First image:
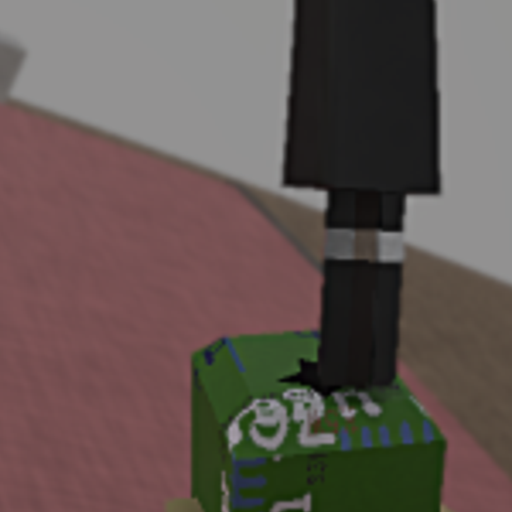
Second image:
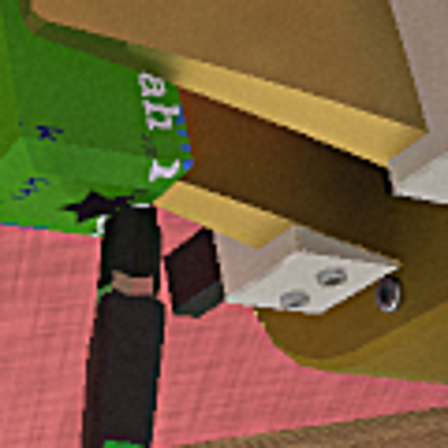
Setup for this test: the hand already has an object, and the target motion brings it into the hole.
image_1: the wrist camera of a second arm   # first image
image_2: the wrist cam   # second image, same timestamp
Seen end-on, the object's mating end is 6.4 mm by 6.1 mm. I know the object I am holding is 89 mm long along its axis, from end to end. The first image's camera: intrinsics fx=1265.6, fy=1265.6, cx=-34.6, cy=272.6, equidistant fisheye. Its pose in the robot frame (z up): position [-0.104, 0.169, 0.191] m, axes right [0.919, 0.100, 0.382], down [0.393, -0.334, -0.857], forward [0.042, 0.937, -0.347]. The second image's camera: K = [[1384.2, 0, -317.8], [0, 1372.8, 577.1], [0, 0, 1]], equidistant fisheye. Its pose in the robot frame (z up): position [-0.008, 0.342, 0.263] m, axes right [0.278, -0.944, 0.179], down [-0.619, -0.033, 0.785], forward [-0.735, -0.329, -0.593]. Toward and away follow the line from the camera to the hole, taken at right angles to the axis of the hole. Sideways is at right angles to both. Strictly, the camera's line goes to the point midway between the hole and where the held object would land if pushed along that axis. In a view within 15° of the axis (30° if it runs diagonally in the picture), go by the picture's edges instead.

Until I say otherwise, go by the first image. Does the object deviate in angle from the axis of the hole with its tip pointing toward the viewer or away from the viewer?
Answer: toward
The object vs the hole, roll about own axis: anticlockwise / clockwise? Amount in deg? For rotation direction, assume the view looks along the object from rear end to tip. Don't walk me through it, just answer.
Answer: anticlockwise, 22°
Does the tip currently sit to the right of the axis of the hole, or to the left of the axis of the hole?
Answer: right
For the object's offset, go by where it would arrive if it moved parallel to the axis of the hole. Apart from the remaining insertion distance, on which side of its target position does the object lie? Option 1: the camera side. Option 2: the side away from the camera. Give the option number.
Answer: 1
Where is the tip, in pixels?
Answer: [352, 384]
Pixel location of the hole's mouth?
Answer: [326, 376]
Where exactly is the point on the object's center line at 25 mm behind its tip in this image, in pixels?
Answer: [365, 53]
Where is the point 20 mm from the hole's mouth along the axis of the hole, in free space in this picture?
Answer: [331, 126]
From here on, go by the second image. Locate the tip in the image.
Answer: [134, 217]
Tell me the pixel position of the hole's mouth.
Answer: [96, 207]
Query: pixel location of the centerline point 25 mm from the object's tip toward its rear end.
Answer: [117, 420]
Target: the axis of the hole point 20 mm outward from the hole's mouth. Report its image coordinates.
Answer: [122, 388]
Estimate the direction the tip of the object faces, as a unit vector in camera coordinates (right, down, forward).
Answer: [0.23, -0.90, 0.36]
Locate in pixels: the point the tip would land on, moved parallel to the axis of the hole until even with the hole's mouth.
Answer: [133, 208]
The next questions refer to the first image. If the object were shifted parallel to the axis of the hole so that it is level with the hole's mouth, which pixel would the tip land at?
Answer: [351, 397]
